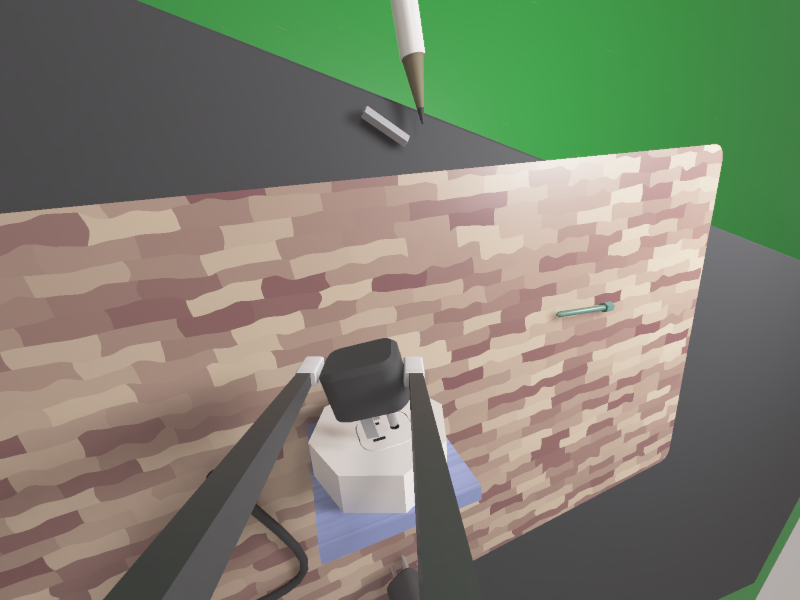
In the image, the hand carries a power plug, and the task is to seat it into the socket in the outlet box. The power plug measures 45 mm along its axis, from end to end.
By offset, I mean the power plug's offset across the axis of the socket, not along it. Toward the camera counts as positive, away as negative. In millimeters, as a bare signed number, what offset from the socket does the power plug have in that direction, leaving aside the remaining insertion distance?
9
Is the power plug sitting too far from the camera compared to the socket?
No
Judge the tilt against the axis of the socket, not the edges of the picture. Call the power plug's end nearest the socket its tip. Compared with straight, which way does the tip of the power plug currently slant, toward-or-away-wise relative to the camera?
Away from the camera
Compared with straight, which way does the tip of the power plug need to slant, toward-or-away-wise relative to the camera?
Toward the camera
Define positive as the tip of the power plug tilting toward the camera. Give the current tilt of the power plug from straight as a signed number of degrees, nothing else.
-3
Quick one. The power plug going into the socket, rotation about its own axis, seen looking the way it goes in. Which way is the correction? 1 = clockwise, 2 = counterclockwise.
2
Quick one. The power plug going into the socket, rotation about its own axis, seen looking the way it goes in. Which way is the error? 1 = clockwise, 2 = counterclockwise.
1
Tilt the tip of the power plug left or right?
Left
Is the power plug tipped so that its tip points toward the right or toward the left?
Its tip points toward the right.
